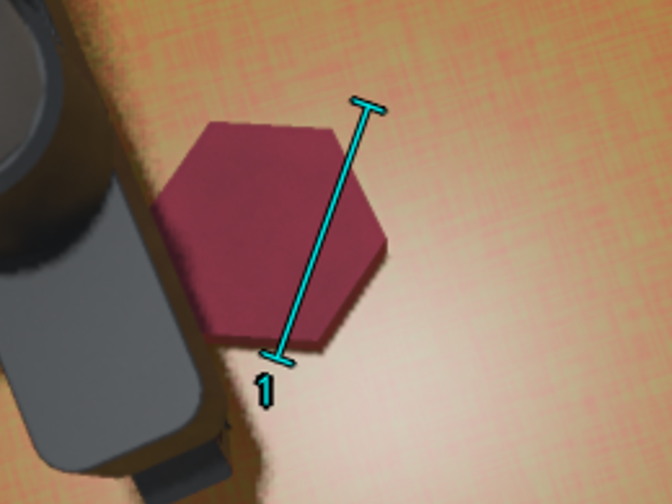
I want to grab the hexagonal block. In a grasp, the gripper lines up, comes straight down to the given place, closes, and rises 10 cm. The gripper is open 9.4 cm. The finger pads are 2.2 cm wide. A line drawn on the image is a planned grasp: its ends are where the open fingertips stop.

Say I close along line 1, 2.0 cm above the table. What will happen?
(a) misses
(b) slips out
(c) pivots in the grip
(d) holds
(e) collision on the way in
d
